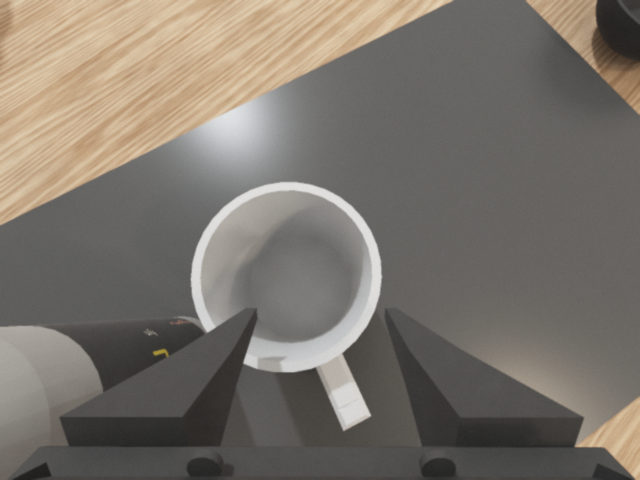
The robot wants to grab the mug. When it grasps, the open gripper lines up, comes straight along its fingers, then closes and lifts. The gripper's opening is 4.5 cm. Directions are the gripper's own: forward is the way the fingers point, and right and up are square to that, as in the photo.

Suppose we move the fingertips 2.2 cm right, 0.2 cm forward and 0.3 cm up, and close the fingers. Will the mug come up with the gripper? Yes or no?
No

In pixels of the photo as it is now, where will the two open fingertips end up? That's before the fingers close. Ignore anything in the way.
[319, 303] and [446, 303]

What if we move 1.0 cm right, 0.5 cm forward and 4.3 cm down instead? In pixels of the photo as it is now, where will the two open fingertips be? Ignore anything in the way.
[290, 398] and [399, 398]

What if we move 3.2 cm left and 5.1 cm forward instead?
[217, 261] and [302, 261]

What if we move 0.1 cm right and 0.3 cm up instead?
[259, 304] and [388, 304]

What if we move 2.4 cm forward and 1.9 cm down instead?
[271, 322] and [370, 322]

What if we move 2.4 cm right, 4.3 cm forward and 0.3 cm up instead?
[323, 261] and [414, 261]
